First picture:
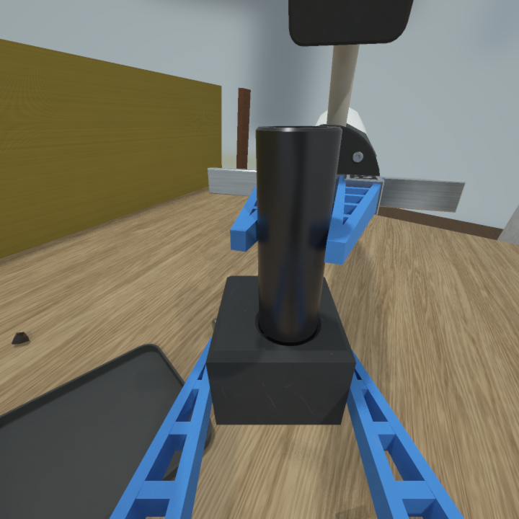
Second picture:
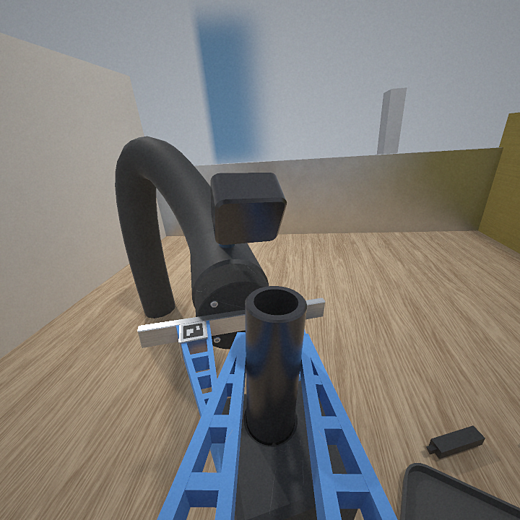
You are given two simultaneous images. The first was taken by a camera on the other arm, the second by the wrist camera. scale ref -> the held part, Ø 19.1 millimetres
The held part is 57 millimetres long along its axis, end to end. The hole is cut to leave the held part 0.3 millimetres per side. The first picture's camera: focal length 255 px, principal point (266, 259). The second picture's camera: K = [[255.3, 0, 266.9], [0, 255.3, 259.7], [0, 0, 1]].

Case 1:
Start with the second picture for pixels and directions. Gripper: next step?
It's lined up and straight, so slide it straight in.
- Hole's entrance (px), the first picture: (287, 320)
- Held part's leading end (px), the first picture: (287, 320)
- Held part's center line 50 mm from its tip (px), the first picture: (296, 158)
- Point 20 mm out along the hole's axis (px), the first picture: (290, 268)
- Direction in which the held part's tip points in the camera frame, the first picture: [0.00, 0.87, 0.48]
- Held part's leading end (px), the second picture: (270, 417)
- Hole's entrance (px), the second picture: (270, 417)
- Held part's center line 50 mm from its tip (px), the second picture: (275, 318)
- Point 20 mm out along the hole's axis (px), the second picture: (272, 383)
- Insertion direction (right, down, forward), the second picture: [-0.03, 0.90, 0.43]
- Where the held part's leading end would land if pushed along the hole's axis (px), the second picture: (270, 417)
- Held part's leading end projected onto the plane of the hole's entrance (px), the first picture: (287, 320)
